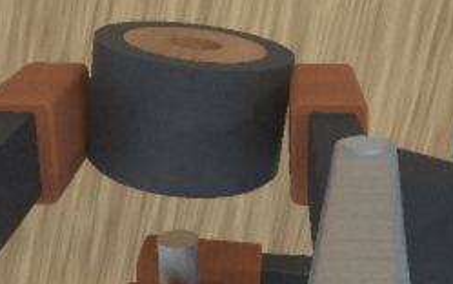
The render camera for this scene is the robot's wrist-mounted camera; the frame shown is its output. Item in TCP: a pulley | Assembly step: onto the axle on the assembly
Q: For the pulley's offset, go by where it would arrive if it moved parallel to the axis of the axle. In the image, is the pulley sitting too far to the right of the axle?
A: Yes

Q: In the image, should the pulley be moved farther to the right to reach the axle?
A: No

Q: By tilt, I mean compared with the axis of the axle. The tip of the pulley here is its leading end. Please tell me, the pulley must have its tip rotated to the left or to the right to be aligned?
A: To the right.

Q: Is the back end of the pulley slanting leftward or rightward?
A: It slants rightward.

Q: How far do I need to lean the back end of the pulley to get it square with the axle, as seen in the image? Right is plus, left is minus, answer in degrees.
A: -8°
